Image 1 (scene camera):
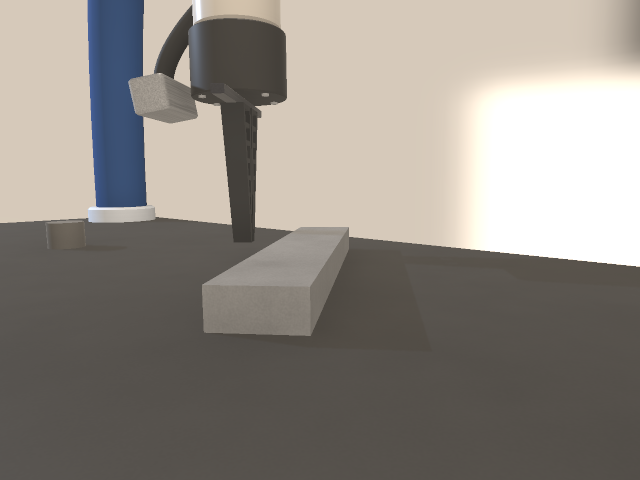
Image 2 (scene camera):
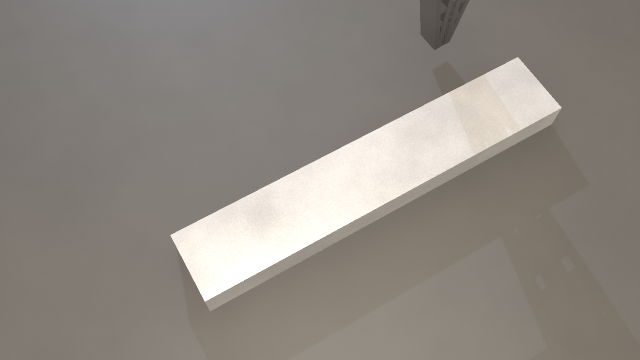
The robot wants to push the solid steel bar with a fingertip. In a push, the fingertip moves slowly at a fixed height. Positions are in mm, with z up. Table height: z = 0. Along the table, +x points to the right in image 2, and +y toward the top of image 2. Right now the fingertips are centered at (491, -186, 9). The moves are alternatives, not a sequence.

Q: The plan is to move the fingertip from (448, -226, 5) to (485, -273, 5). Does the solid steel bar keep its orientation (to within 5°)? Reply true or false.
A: false

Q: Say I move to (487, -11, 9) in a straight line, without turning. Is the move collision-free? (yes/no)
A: yes

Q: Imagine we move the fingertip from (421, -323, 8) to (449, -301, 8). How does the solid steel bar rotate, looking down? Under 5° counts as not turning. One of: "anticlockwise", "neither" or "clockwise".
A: neither

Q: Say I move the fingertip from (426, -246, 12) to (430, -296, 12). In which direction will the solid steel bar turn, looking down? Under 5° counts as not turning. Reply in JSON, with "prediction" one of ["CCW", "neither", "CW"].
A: {"prediction": "CCW"}

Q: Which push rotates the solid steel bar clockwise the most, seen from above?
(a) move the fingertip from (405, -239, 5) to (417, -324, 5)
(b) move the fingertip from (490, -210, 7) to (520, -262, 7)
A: (b)

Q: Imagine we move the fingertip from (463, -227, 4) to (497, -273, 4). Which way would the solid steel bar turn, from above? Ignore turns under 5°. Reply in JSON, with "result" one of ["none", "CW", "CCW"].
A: {"result": "CW"}

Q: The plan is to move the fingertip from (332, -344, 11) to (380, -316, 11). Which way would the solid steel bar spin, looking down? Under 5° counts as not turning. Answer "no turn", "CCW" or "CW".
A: no turn

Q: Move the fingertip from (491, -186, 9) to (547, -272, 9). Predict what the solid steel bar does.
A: It slides, and turns clockwise by about 30° (seen from above).

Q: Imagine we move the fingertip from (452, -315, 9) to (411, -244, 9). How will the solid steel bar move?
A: It slides, and turns clockwise by about 35° (seen from above).

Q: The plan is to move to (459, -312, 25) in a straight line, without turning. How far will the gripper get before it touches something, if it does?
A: About 45 mm

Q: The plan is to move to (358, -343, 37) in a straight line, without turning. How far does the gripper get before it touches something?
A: All the way
